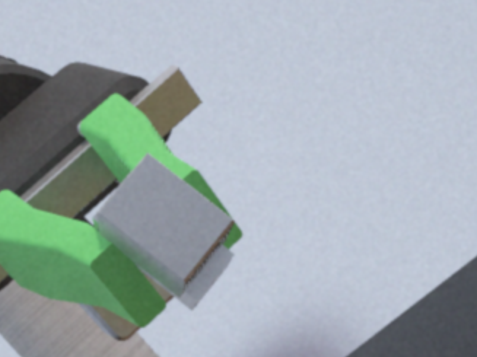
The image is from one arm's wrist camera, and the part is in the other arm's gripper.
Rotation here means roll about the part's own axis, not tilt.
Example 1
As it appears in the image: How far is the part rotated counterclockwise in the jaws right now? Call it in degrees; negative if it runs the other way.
8
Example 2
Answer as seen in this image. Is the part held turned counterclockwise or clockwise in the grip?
Counterclockwise
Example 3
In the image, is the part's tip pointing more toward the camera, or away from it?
Toward
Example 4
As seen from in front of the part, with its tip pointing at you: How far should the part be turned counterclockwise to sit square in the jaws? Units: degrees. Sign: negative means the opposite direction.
-8
